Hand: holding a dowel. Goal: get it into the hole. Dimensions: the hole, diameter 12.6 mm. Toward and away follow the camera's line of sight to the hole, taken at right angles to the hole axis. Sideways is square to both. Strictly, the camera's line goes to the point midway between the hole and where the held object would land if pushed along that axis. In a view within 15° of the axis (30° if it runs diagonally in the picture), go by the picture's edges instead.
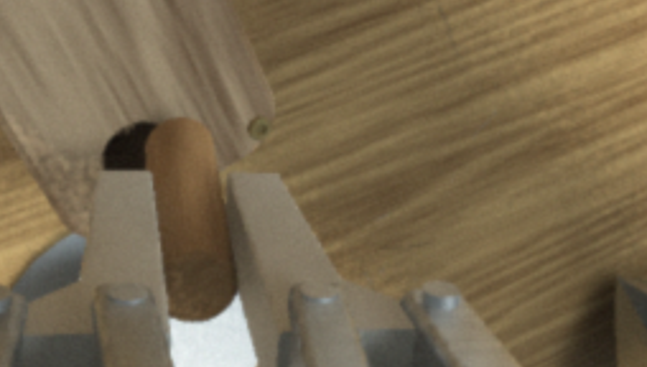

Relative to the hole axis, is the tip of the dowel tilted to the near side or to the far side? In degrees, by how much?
10° to the far side
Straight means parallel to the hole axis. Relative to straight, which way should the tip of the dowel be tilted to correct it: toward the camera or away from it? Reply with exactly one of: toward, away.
toward
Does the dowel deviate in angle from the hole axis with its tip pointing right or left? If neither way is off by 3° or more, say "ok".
right
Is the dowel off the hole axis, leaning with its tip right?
yes
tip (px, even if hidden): [179, 145]
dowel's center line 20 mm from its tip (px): [186, 203]
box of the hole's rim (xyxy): [103, 124, 169, 185]
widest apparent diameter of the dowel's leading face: 59 px
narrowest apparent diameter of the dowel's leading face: 52 px
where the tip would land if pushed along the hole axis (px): [172, 135]
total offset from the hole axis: 7.3 mm
